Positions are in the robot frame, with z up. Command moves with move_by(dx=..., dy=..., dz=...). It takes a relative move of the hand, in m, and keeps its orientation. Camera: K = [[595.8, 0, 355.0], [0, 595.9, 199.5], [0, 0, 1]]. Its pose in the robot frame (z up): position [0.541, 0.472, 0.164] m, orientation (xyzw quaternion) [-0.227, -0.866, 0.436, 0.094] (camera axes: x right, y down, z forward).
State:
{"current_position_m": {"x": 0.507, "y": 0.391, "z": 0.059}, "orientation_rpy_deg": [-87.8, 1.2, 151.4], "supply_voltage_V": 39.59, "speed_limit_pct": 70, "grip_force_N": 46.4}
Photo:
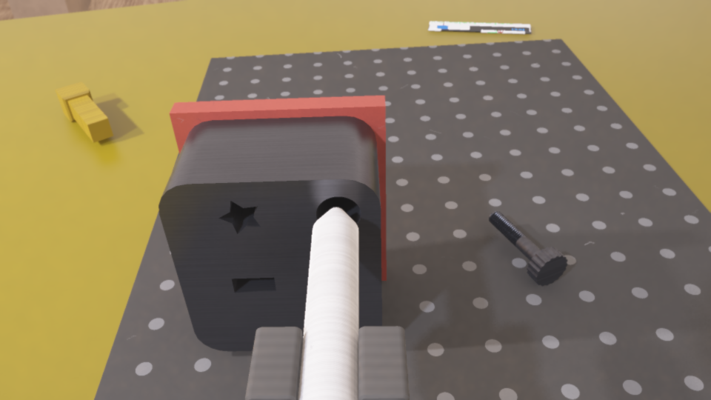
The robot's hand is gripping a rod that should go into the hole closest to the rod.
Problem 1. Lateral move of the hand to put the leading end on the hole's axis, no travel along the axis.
move_by(dx=-0.001, dy=0.000, dz=-0.001)
